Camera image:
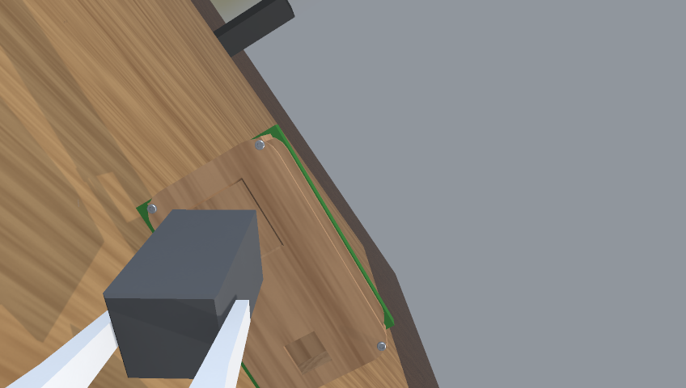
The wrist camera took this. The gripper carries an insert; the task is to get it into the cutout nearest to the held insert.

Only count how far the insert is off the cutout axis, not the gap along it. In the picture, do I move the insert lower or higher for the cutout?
Move it higher in the picture.
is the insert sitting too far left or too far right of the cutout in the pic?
too far right
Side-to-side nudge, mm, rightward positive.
-1 mm
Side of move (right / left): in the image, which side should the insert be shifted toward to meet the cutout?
Left
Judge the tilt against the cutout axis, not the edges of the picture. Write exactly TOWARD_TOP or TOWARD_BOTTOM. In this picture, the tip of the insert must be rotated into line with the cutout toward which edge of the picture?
TOWARD_BOTTOM
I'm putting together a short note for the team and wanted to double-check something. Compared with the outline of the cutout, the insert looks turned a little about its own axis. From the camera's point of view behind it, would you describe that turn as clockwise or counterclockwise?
Clockwise
